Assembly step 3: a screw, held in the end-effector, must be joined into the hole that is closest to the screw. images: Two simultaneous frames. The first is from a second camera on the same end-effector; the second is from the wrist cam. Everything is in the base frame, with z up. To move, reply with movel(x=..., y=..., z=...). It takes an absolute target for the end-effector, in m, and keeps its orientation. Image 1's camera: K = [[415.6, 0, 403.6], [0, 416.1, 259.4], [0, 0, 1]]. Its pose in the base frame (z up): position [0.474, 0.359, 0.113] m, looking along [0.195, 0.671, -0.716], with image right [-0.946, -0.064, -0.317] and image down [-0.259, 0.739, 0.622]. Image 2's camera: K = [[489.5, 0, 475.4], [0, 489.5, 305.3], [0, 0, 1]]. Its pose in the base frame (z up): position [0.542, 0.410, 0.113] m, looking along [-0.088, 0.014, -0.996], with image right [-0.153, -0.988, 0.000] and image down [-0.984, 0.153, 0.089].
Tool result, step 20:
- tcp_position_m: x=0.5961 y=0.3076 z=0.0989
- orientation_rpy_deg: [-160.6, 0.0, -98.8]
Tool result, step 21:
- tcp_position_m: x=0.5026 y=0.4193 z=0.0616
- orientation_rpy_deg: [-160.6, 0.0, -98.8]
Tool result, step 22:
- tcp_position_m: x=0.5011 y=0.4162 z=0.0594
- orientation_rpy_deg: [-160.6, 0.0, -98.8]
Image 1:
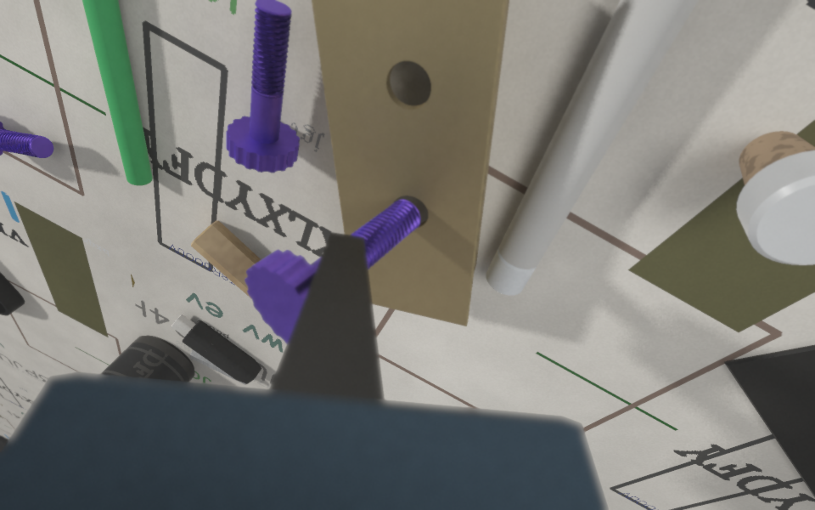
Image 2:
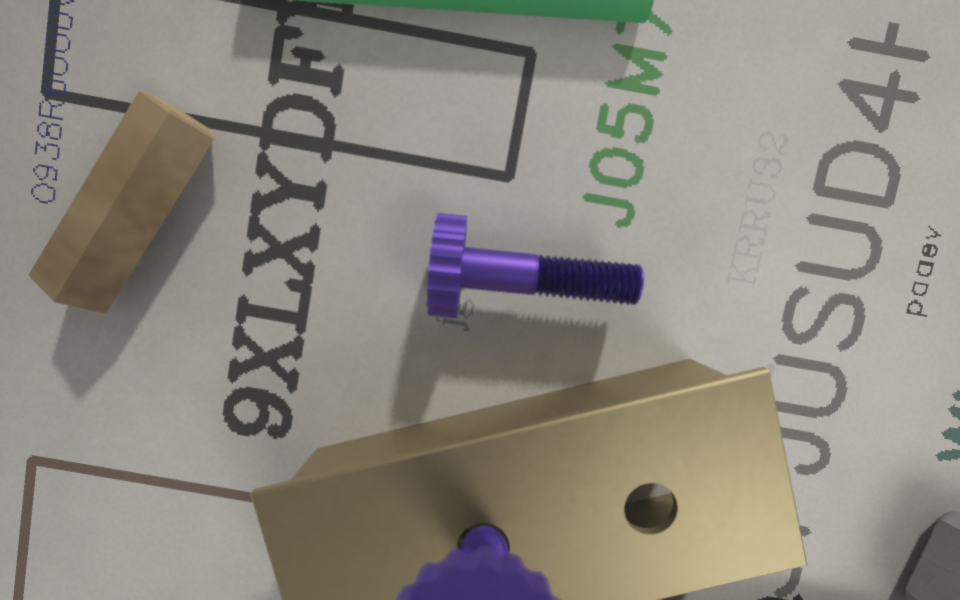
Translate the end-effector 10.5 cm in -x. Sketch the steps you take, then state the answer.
Now at x=0.5011 y=0.4162 z=0.0594
Move by x=-0.1050 y=0.0000 z=0.0000
x: 0.5011 - 0.1050 = 0.3961
y: 0.4162 + 0.0000 = 0.4162
z: 0.0594 + 0.0000 = 0.0594
=> movel(x=0.3961, y=0.4162, z=0.0594)
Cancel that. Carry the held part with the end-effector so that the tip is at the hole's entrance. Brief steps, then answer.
Now at x=0.5011 y=0.4162 z=0.0594
Move by x=-0.0003 y=0.0002 z=-0.0012
x: 0.5011 - 0.0003 = 0.5008
y: 0.4162 + 0.0002 = 0.4164
z: 0.0594 - 0.0012 = 0.0582
=> movel(x=0.5008, y=0.4164, z=0.0582)
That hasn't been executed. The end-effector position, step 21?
x=0.5026 y=0.4193 z=0.0616
